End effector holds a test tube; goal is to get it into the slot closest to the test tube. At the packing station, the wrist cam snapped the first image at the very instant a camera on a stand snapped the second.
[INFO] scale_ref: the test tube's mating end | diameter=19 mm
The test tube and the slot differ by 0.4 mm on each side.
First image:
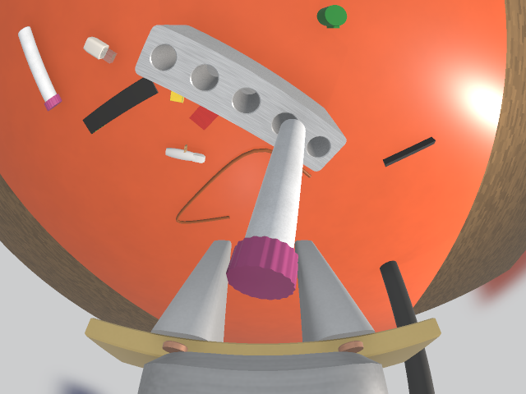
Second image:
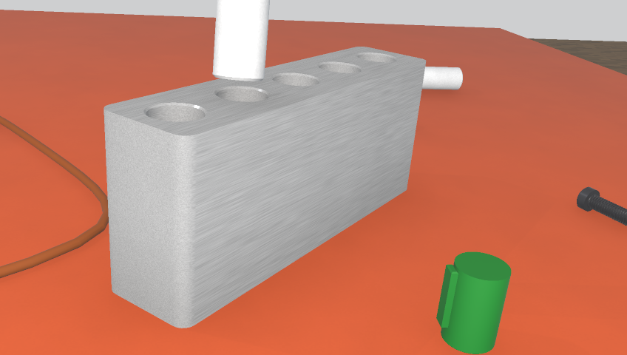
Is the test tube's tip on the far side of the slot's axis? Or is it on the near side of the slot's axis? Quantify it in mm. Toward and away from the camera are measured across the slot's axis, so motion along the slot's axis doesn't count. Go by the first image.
2.7 mm to the far side
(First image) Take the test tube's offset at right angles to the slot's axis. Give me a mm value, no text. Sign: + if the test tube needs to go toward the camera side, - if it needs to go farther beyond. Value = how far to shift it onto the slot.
2.7
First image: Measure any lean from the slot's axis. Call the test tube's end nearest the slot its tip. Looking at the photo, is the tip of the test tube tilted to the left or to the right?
To the right.
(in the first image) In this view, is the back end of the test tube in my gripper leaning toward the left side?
Yes
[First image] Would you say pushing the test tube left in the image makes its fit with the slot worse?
No
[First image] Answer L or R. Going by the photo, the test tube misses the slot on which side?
R
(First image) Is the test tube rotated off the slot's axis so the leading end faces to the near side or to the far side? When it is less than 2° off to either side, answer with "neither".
far side
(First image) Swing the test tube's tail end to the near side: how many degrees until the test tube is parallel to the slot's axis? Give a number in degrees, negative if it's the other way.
-4
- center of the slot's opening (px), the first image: (285, 124)
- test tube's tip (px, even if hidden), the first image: (292, 130)
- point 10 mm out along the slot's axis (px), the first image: (286, 130)
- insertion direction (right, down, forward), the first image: [-0.01, -0.66, 0.76]
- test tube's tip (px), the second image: (238, 78)
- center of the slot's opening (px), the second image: (242, 93)
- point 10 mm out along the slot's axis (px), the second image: (243, 67)
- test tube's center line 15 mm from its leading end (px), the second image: (241, 37)
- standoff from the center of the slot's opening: 6.9 mm
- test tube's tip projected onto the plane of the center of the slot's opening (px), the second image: (237, 97)
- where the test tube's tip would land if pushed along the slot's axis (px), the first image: (291, 126)
